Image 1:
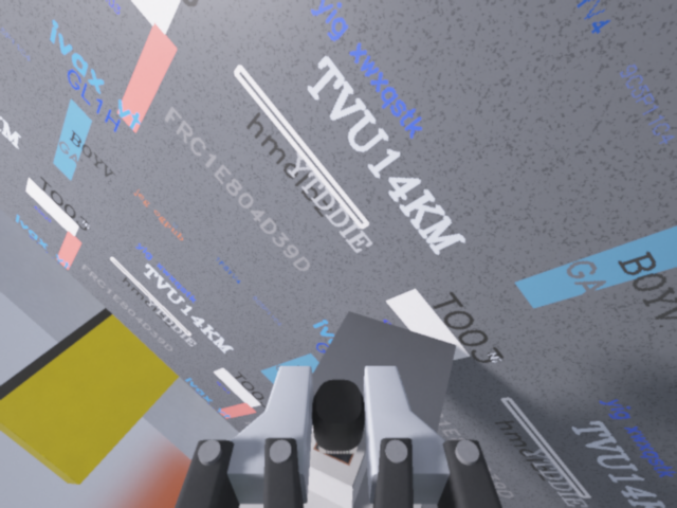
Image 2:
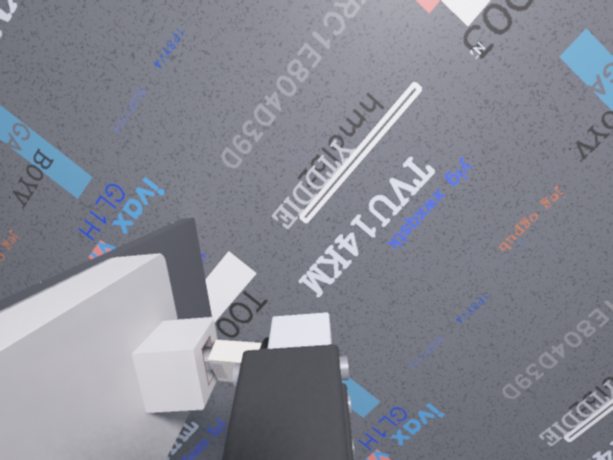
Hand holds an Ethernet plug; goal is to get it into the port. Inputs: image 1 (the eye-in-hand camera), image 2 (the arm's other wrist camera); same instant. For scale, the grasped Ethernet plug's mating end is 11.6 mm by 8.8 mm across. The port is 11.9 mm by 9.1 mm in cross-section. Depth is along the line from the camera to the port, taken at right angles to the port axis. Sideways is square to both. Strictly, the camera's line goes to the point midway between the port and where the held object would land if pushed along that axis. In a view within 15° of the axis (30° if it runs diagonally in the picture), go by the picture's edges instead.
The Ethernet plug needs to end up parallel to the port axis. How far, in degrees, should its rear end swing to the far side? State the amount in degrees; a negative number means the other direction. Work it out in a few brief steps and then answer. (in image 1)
Tip at [337, 442]
30 mm back along its center line: [338, 404]
If it were straight, that would be at [337, 387]
The difference has a component of 15.5 px to the near side
At about 3.37 px/mm, that's 15.5 / 3.37 = 4.6 mm
Its rear end leans asin(4.6 / 30) = 9° that way, so its tip points to the far side
Answer: +9

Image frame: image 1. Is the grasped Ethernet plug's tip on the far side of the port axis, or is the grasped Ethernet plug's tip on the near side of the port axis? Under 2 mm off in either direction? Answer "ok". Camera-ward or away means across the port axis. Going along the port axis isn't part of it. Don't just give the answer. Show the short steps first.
Image 1: tip at [337, 442], port at [335, 446]
Image 2: tip at [216, 360], port at [209, 360]
Let g be the gap along the axis, d the offset away from image 1's camera, and s the offset to the right in image 1
s ≈ 0.7 mm
In image 1 it looks 1.0 mm out along the axis: 0.44 g + 0.9 d - 0.01 s = 1.0
In image 2 it looks 2.2 mm out along the axis: 0.93 g + 0.19 d + 0.3 s = 2.2
Solving: g = 2.1 mm, d = 0.1 mm
Answer: ok

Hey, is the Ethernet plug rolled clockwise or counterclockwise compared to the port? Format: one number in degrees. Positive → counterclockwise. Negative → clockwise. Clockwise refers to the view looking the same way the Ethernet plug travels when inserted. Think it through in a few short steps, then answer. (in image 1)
Across its tip, its midline runs from [319, 442] to [355, 442]
Matched to the port, that would run from [321, 434] to [354, 450]
So it's rolled about 24° counterclockwise
Answer: +24
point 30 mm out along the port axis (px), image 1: [335, 392]
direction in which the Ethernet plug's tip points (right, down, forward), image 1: [-0.01, 0.71, 0.71]
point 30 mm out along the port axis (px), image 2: [305, 353]
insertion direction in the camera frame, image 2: [-0.99, 0.09, 0.07]
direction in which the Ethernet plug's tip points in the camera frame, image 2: [-0.98, -0.01, 0.18]
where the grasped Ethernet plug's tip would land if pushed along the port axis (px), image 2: [209, 360]
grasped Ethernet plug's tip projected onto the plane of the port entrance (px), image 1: [337, 445]
